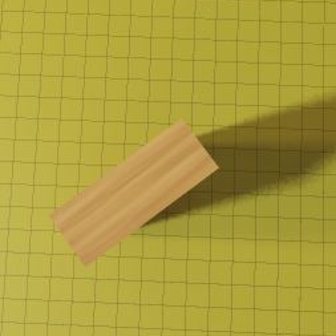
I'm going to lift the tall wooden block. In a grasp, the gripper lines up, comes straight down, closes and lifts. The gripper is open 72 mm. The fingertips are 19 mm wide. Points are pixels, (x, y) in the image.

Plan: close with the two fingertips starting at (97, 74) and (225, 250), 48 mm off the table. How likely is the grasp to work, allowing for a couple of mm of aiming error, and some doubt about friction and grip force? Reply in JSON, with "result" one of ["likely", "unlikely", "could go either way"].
{"result": "likely"}
